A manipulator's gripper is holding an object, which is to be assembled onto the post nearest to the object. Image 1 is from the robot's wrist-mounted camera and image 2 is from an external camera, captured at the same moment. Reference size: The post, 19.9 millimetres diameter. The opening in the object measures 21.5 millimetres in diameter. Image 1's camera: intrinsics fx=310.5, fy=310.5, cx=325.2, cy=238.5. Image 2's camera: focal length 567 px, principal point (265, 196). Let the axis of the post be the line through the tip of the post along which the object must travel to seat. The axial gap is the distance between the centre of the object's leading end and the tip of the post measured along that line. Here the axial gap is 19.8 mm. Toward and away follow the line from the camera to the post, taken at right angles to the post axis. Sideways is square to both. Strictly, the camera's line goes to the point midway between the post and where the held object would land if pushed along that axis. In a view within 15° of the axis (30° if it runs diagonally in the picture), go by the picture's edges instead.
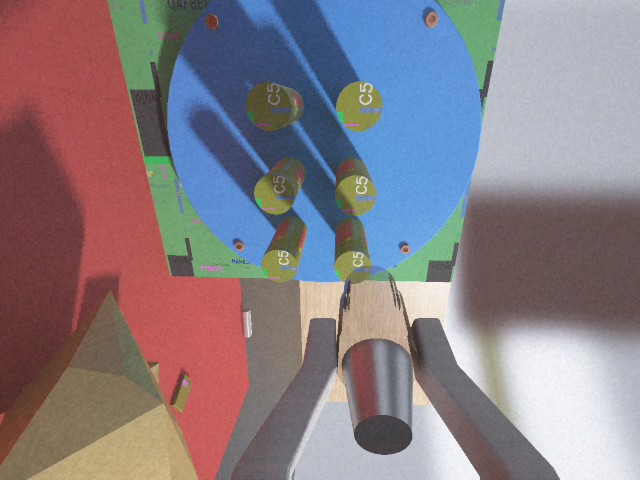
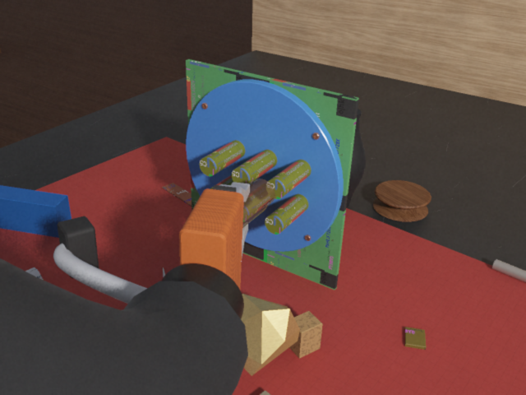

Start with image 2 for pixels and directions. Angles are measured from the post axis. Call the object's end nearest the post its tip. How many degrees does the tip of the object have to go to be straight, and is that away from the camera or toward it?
3°, away from the camera
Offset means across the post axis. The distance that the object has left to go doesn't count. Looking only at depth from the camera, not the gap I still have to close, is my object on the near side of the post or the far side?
It's on the near side.
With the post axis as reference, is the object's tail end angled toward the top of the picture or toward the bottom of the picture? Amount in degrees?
down, 1°
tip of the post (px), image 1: (352, 267)
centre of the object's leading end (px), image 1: (369, 288)
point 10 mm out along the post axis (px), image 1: (353, 277)
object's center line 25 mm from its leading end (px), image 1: (372, 321)
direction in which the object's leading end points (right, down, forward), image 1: [0.09, -0.38, 0.92]
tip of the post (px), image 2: (275, 189)
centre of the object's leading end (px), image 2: (263, 191)
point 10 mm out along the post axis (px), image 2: (269, 193)
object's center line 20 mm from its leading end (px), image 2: (251, 200)
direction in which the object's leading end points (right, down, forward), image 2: [0.55, -0.44, 0.71]
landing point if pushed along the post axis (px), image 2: (275, 182)
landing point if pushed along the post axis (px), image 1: (366, 268)
